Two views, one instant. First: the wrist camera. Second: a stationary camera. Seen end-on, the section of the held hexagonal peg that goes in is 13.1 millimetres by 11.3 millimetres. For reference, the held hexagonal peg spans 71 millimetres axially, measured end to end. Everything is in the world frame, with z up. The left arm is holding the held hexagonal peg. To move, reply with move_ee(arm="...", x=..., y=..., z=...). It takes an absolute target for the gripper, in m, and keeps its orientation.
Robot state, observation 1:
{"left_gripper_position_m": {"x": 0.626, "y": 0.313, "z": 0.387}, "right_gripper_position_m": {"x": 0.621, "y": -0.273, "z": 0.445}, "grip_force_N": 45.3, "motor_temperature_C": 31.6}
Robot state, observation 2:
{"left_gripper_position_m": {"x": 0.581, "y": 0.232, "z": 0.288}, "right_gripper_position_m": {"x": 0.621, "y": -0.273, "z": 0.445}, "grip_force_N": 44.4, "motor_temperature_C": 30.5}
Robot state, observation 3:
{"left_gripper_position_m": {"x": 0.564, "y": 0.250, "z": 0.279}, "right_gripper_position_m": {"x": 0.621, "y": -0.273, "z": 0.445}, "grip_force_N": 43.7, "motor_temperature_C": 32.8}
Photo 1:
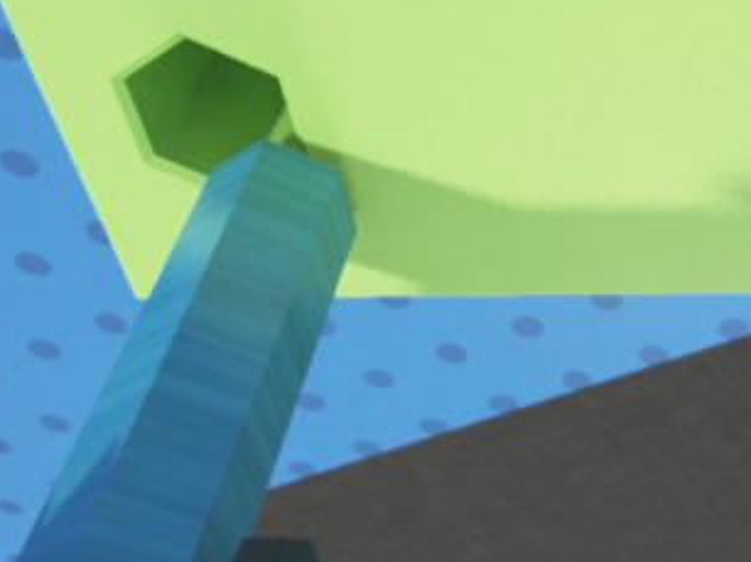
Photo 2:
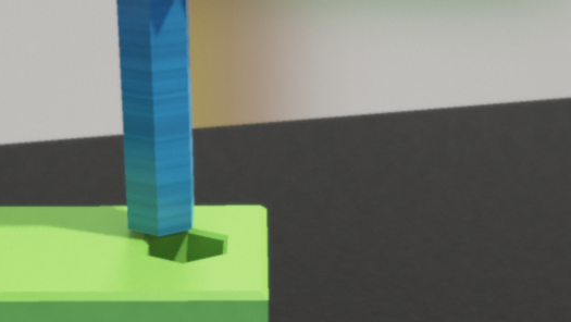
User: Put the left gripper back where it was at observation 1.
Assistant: move_ee(arm="left", x=0.626, y=0.313, z=0.387)
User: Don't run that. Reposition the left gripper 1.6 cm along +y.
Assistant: move_ee(arm="left", x=0.564, y=0.266, z=0.279)
